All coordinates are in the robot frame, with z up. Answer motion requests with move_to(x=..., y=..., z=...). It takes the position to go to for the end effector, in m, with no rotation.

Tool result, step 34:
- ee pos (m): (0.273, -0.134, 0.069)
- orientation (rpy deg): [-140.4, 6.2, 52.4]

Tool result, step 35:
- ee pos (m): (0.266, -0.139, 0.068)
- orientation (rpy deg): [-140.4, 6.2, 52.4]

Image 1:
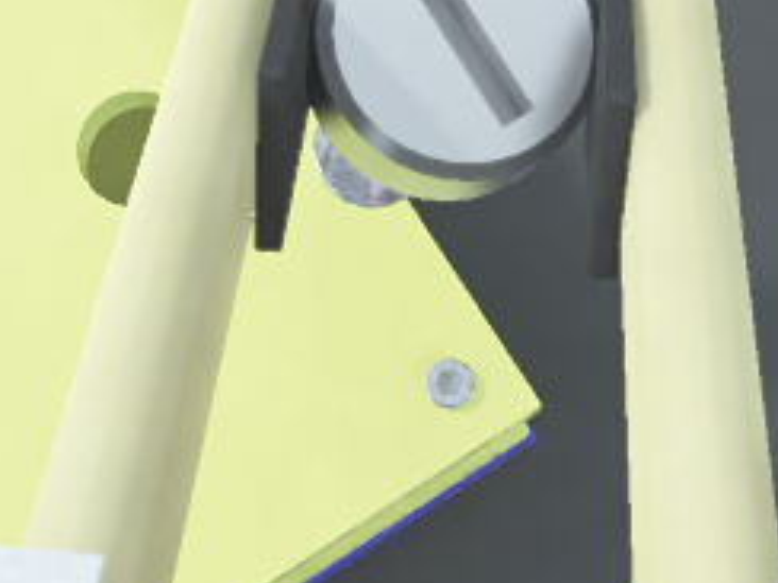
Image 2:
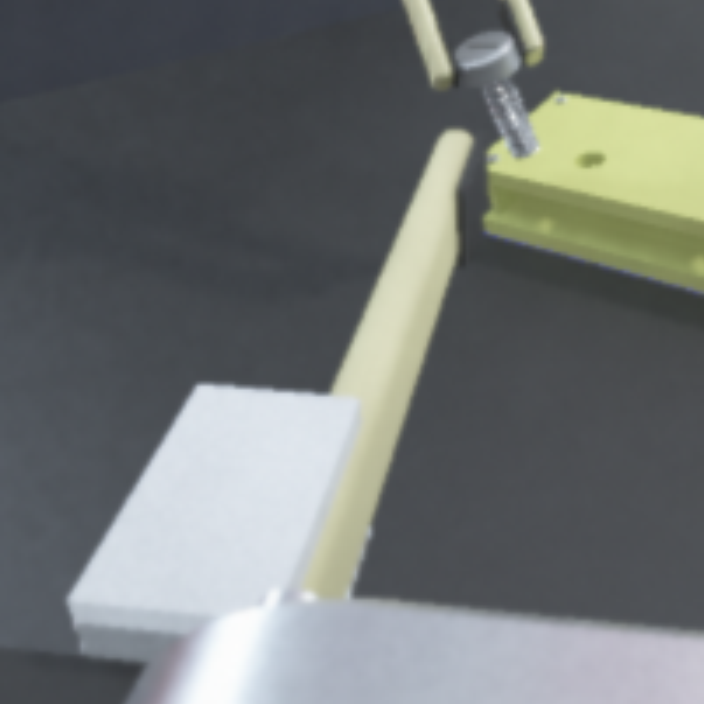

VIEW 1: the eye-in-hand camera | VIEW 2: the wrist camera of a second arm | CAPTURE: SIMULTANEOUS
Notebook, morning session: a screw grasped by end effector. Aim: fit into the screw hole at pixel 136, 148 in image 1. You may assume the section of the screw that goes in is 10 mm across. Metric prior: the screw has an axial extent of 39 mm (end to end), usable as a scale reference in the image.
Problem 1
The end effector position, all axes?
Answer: (0.266, -0.139, 0.068)
